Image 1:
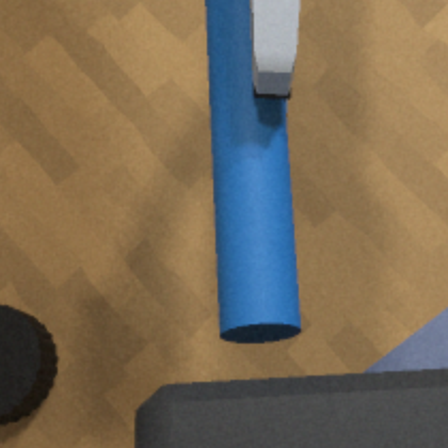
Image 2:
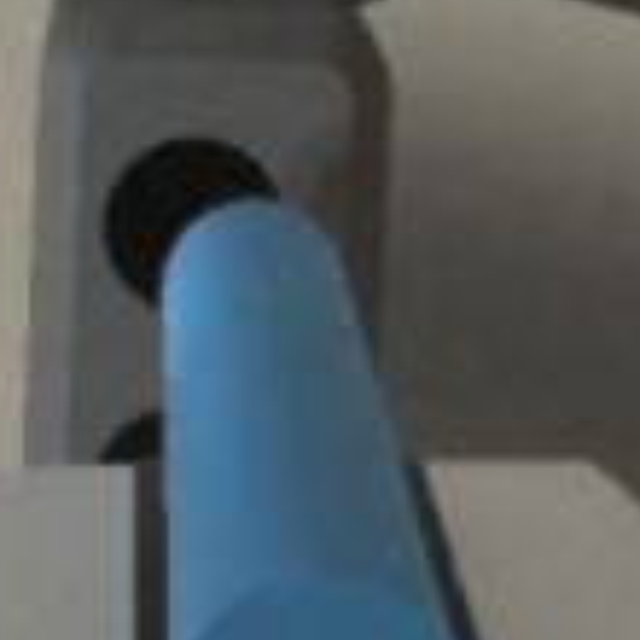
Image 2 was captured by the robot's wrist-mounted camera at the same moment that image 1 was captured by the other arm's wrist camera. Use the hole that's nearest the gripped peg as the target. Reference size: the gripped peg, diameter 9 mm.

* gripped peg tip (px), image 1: (260, 333)
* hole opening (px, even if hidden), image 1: (248, 391)
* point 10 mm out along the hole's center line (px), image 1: (245, 300)
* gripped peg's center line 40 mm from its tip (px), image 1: (242, 19)
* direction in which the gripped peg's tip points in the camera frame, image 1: [0.10, 0.94, -0.34]
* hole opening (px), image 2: (193, 226)
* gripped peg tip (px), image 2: (254, 290)
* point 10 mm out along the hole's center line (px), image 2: (198, 274)
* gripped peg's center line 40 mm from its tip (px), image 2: (294, 550)
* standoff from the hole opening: 7.0 mm
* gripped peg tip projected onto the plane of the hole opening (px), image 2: (248, 256)
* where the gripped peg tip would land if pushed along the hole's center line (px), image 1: (262, 396)

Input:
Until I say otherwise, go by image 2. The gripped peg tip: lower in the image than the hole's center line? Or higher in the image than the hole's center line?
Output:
lower

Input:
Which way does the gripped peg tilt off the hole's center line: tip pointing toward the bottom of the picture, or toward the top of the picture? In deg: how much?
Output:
down, 1°

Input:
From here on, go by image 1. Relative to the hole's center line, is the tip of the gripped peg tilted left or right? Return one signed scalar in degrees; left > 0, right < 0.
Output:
-1
